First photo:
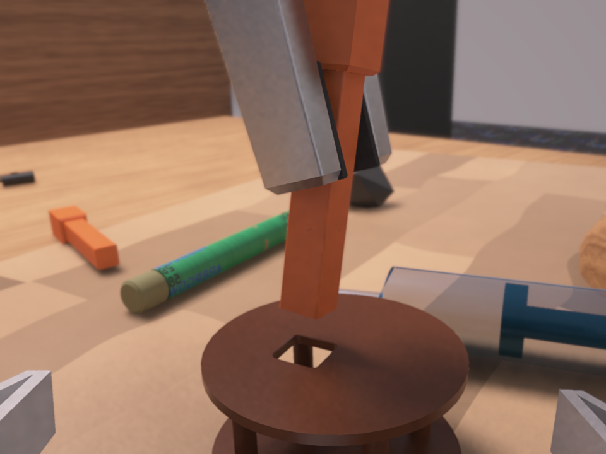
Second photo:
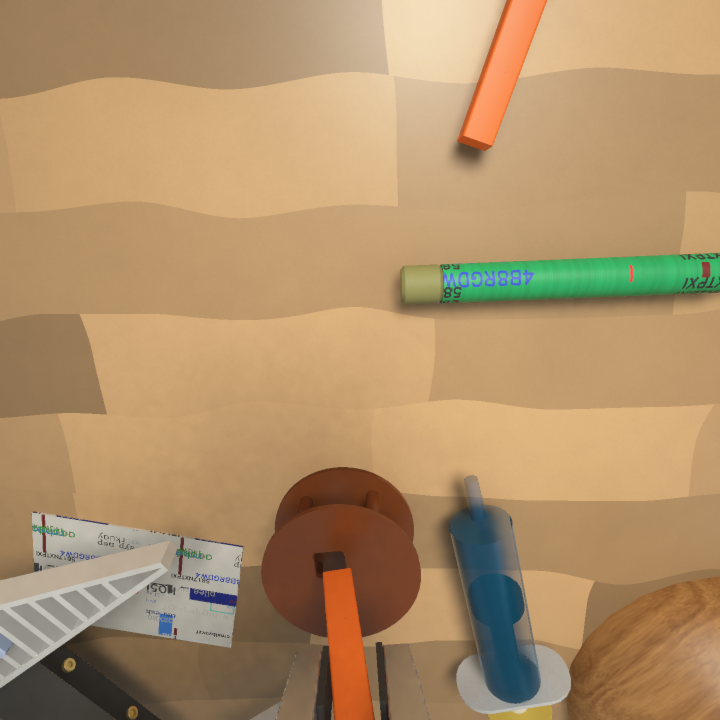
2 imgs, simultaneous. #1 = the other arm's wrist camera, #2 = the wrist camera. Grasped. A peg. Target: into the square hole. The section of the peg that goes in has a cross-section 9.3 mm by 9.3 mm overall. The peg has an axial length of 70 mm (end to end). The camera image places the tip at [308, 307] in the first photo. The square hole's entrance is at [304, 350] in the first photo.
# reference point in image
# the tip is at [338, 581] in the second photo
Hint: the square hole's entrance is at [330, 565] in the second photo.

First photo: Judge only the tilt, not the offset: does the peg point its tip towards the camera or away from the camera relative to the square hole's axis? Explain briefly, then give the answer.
If it were straight, the peg would be seen about 64° from end-on
It's seen about 69° from end-on
Its back end leans 69 - 64 = 5° away from the camera, so its tip points towards the camera
Final answer: Towards
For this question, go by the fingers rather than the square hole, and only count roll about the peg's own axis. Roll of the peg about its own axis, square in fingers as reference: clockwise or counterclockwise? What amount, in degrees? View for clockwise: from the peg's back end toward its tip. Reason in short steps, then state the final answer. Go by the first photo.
Across its tip, its midline runs from [290, 301] to [327, 313]
Square in the fingers, that would run from [290, 301] to [327, 313]
So it's rolled about 0°
Final answer: 0°
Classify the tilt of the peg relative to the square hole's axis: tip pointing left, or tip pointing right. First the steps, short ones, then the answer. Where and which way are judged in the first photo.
Tip at [308, 307]
50 mm back along its center line: [335, 63]
If it were straight, that would be at [299, 61]
The difference has a component of 36.6 px right
At about 5.32 px/mm, that's 36.6 / 5.32 = 6.9 mm
Its back end leans asin(6.9 / 50) = 8° that way, so its tip points left
Final answer: Left
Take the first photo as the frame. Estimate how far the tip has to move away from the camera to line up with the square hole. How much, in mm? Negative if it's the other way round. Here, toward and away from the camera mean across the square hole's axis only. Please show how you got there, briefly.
The first photo: tip at [308, 307], square hole at [304, 350]
The second photo: tip at [338, 581], square hole at [330, 565]
Let g be the gap along the axis, d the offset away from the first photo's camera, and s the offset to the right in the first photo
s ≈ 1.1 mm
In the first photo it looks 8.8 mm out along the axis: 0.86 g + 0.5 d = 8.8
In the second photo it looks 4.4 mm out along the axis: 0.66 g - 0.52 d + 0.55 s = 4.4
Solving: g = 8.3 mm, d = 3.3 mm
Final answer: -3.3
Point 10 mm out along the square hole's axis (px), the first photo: [303, 307]
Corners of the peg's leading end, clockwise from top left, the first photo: [278, 307], [301, 296], [337, 308], [316, 319]
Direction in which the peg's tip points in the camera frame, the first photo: [-0.10, 0.97, 0.23]
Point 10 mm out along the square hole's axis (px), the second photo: [327, 587]
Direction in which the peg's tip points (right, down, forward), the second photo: [-0.13, -0.35, 0.93]
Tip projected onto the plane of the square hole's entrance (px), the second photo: [339, 563]
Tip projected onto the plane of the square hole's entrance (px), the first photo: [309, 342]
